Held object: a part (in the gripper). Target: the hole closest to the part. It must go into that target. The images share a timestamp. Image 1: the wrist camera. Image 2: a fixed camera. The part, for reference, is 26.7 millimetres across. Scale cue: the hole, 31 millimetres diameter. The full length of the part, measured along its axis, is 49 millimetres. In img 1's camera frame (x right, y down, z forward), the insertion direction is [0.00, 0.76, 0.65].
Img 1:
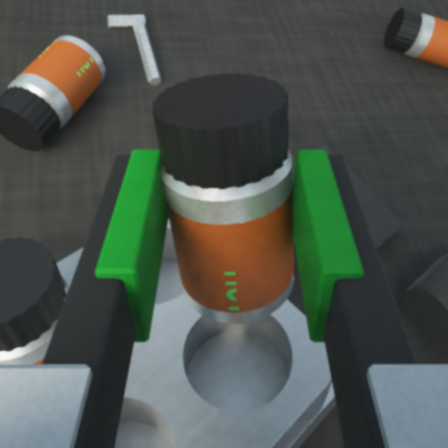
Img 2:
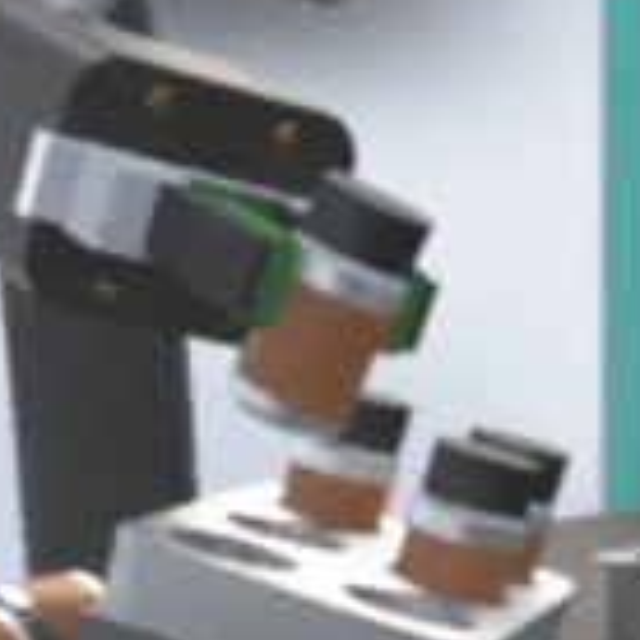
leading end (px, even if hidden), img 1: (238, 282)
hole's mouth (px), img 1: (237, 352)
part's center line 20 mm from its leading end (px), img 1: (231, 218)
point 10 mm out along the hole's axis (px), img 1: (238, 334)
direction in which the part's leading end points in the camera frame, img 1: [0.08, 0.86, 0.51]
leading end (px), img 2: (279, 416)
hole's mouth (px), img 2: (234, 548)
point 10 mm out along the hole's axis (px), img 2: (246, 504)
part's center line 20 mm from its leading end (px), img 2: (319, 329)
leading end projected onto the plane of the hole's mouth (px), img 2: (241, 552)
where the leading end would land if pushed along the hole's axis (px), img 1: (236, 343)
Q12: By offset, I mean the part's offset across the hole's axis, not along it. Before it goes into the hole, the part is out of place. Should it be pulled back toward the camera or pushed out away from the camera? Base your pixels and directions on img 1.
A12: Pulled back
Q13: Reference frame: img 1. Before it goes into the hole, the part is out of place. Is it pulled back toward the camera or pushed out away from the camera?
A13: Pushed out
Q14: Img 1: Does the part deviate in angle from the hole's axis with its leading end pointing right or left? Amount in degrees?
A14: 5° right
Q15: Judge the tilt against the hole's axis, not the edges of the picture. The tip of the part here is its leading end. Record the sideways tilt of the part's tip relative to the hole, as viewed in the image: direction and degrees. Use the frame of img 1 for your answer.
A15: Right, 5°
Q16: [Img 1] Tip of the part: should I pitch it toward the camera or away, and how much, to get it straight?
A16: Away, 9°
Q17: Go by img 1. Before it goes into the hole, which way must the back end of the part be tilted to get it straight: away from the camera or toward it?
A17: The back end must be tilted 9° toward the camera.
